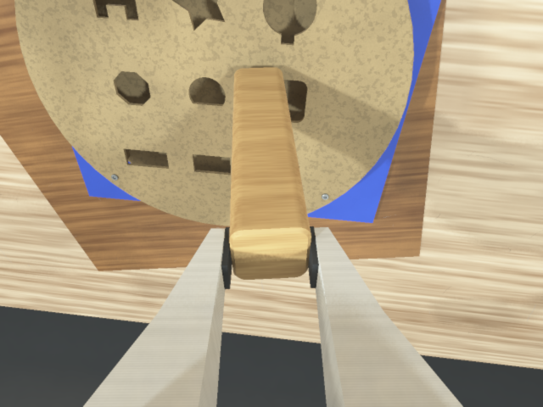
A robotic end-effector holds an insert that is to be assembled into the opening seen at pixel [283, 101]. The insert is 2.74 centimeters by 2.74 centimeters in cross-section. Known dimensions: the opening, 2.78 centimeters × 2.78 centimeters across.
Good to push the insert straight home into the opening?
No. Tilt the insert's tail end 9° left, pivoting on its leading end. Twist it 3° clockwise, as seen from its tail end. Shift the insert 15.6 mm right and 8.1 mm farther from the camera. Then push it straight in.
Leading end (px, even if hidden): [258, 89]
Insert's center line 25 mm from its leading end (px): [260, 112]
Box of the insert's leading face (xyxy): [235, 68, 280, 109]
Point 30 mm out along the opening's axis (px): [279, 126]
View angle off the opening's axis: 26°
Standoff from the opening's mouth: 8.4 mm
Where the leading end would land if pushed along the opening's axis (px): [260, 83]
